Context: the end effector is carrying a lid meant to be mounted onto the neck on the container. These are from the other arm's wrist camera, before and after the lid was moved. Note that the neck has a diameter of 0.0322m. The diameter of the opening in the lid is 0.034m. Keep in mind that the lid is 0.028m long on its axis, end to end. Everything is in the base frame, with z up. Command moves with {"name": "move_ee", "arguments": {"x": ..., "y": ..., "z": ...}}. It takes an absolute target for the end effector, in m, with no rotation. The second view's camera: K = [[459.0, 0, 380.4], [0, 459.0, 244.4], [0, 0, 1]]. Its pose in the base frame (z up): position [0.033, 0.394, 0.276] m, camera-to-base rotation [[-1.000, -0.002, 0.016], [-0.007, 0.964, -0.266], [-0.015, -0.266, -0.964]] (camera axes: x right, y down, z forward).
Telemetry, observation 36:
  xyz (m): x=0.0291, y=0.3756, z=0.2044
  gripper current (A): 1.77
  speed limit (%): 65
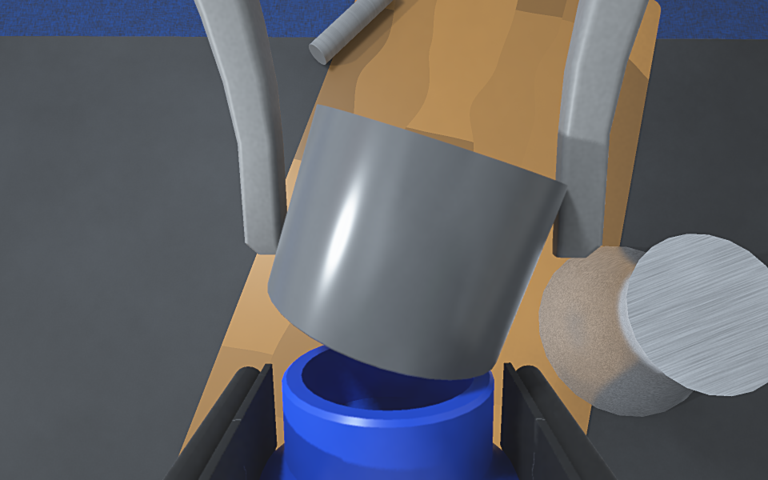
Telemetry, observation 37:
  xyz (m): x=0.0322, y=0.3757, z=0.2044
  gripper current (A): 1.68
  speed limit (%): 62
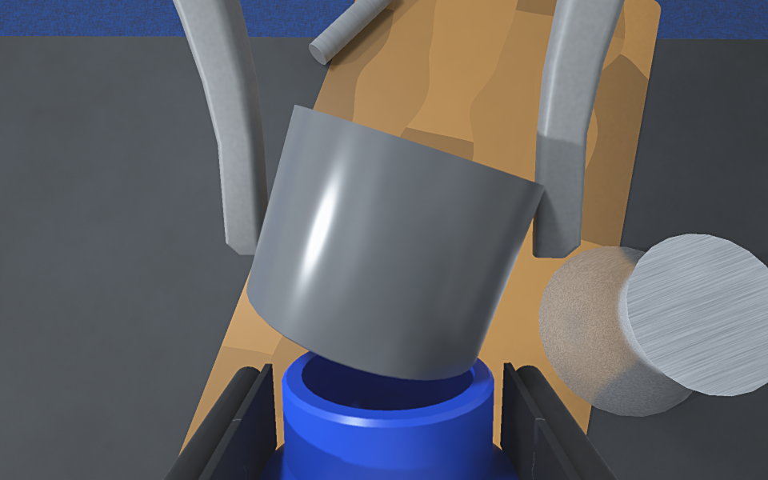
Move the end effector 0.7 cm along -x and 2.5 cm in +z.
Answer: {"name": "move_ee", "arguments": {"x": 0.0252, "y": 0.3757, "z": 0.2294}}
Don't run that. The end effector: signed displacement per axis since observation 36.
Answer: x=0.0031, y=0.0001, z=0.0000
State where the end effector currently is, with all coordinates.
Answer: x=0.0322, y=0.3757, z=0.2044
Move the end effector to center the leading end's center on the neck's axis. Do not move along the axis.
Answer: {"name": "move_ee", "arguments": {"x": 0.0284, "y": 0.3779, "z": 0.2096}}
